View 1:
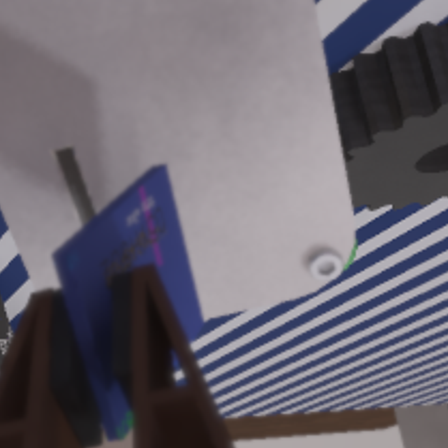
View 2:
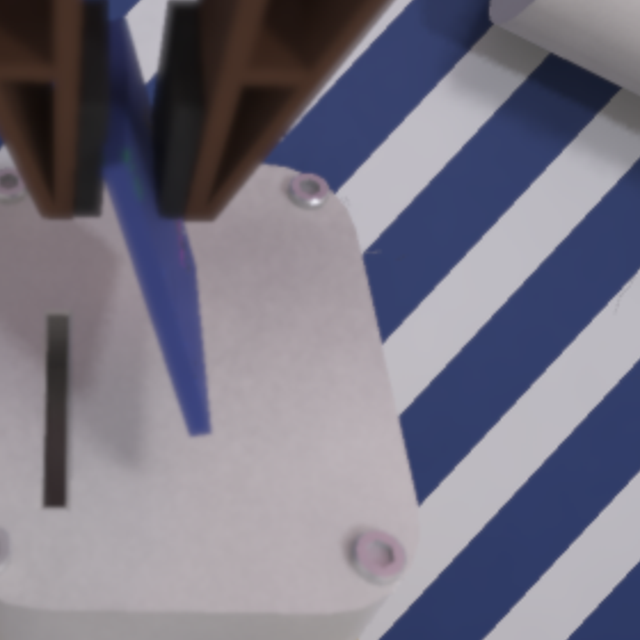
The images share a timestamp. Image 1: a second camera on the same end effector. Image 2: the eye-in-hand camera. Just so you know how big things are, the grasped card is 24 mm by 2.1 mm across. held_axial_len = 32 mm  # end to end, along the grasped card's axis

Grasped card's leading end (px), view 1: [179, 246]
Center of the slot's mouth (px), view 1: [88, 220]
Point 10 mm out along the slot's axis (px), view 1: [84, 254]
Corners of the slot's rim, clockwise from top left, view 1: [54, 152], [70, 147], [120, 282], [104, 286]
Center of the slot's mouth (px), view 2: [56, 402]
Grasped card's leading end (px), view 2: [193, 344]
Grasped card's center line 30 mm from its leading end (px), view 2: [120, 103]
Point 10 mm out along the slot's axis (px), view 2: [57, 355]
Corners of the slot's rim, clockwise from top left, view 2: [47, 312], [68, 312], [66, 506], [42, 505]
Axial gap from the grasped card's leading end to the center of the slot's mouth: 13.5 mm
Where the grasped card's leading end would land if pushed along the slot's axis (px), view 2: [180, 409]
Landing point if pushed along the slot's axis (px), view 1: [178, 201]

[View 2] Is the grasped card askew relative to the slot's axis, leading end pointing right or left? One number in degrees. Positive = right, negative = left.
+19

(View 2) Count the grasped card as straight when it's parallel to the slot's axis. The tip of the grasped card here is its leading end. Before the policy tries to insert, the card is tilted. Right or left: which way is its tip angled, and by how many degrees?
Right, 19 degrees

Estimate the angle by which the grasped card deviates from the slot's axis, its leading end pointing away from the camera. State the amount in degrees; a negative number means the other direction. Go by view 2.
-11
